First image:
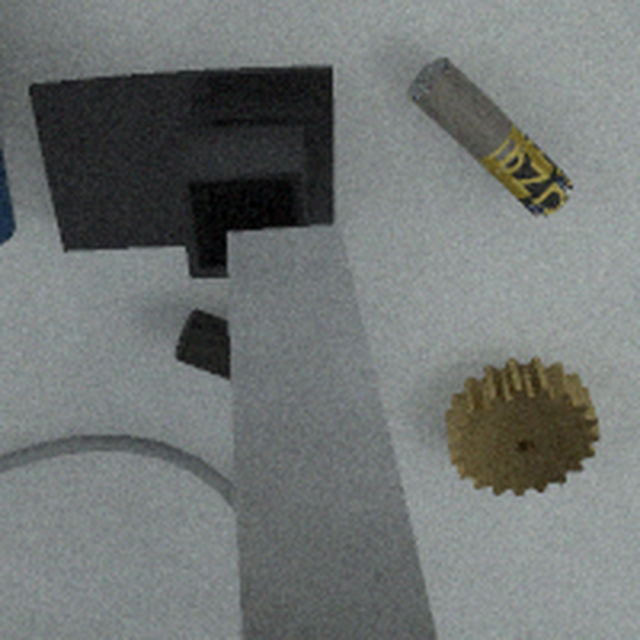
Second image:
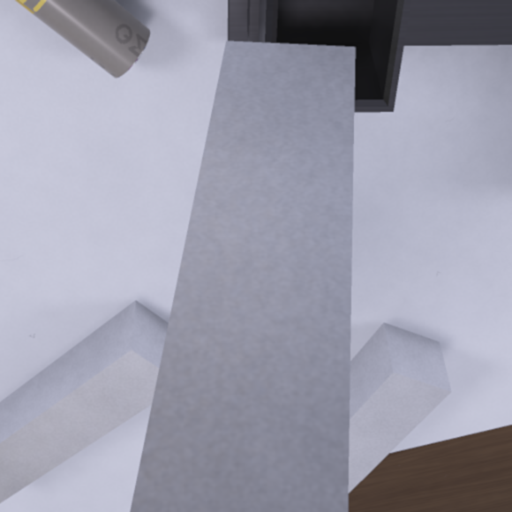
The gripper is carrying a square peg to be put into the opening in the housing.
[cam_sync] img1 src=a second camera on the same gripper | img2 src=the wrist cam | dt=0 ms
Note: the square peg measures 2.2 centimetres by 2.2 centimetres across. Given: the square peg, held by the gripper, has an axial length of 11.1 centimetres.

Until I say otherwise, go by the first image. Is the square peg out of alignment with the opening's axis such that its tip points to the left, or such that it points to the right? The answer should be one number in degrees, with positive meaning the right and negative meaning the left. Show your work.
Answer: Tip at (285, 275)
50 mm back along its center line: (307, 443)
If it were straight, that would be at (272, 452)
The difference has a component of 33.6 px to the right
At about 6.29 px/mm, that's 33.6 / 6.29 = 5.3 mm
Its rear end leans asin(5.3 / 50) = 6° that way, so its tip points to the left
Answer: -6
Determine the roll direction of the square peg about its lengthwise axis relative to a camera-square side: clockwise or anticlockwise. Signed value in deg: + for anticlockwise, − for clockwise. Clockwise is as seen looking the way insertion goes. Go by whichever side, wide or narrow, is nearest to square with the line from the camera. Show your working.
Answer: Across its tip, its midline runs from (231, 279) to (339, 271)
Square to the camera, that would run from (231, 282) to (338, 268)
So it's rolled about 4° clockwise
Answer: -4
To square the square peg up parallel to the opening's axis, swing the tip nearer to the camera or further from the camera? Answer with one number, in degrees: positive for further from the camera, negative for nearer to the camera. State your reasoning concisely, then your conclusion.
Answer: Tip at (285, 275)
50 mm back along its center line: (307, 443)
If it were straight, that would be at (272, 452)
The difference has a component of 11.2 px nearer to the camera
At about 4.38 px/mm, that's 11.2 / 4.38 = 2.6 mm
Its rear end leans asin(2.6 / 50) = 3° that way, so its tip points further from the camera
Answer: -3
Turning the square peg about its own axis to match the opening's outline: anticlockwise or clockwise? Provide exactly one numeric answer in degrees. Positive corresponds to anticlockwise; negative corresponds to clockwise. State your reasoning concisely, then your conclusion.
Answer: Across its tip, its midline runs from (231, 279) to (339, 271)
Matched to the opening, that would run from (231, 279) to (339, 271)
So it's rolled about 0°
Answer: 0
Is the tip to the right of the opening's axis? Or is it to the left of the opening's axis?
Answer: right
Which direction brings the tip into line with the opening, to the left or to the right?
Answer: left
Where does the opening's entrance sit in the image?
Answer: (243, 227)
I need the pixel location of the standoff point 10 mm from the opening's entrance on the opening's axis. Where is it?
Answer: (239, 251)
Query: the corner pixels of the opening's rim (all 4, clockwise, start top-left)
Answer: (188, 185), (291, 182), (295, 268), (198, 270)
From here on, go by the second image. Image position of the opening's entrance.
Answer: (333, 51)
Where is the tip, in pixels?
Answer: (286, 100)
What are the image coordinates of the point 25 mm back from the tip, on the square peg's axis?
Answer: (277, 186)
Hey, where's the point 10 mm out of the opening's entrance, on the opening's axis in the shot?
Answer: (338, 78)
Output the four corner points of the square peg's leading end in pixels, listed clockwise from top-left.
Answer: (226, 40), (355, 47), (342, 154), (225, 147)
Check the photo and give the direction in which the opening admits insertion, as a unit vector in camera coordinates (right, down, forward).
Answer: [0.01, -0.72, 0.69]
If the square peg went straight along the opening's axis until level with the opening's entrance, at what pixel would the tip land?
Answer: (281, 49)
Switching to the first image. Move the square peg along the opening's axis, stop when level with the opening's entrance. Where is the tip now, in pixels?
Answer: (289, 228)
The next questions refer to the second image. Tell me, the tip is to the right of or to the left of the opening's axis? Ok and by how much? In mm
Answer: 9.9 mm left
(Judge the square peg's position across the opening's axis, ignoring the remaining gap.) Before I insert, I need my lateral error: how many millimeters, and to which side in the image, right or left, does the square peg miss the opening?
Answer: 9.9 mm, left
